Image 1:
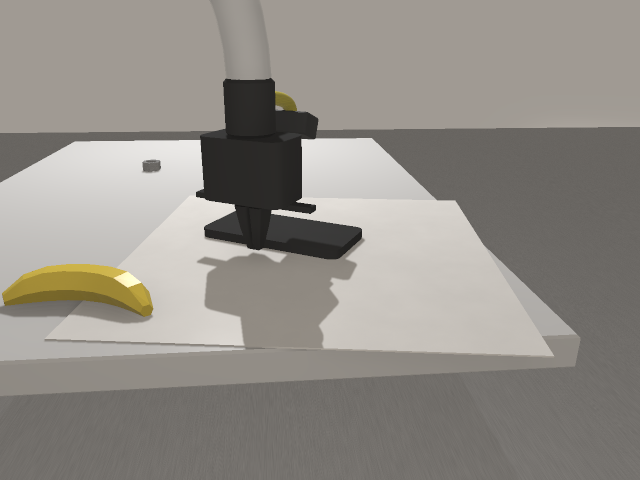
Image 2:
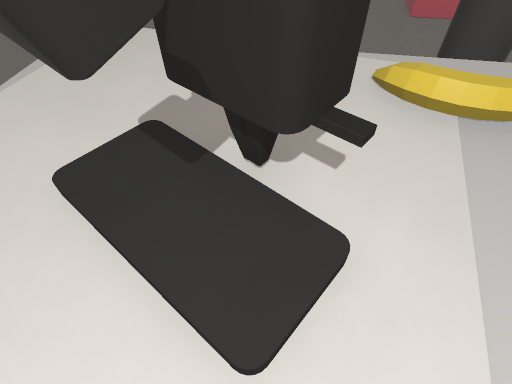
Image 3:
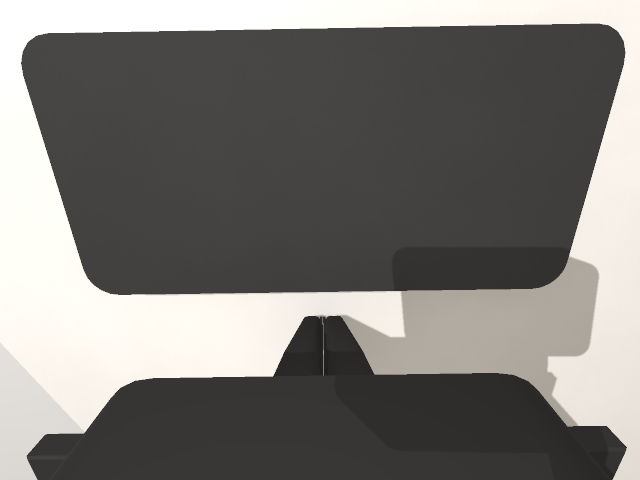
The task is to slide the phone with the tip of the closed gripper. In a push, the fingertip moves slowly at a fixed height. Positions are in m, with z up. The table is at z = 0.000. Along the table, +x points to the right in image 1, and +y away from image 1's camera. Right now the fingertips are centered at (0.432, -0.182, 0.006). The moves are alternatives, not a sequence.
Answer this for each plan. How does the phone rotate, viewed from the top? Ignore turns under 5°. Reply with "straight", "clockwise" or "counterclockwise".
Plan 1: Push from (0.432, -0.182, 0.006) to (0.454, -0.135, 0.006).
straight
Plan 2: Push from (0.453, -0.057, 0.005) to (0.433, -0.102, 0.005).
counterclockwise
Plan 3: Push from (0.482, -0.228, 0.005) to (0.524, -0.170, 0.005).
counterclockwise
